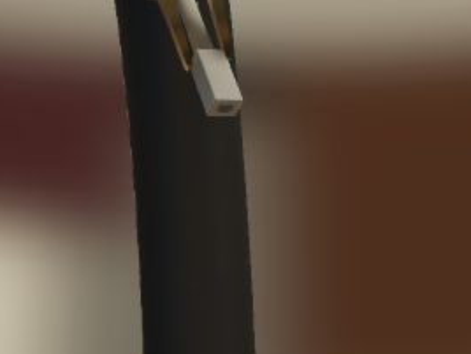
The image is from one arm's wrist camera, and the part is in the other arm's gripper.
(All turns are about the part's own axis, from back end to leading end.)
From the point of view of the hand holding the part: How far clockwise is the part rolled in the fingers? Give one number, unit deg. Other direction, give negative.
-23

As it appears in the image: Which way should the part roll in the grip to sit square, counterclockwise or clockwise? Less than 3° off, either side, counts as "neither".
counterclockwise
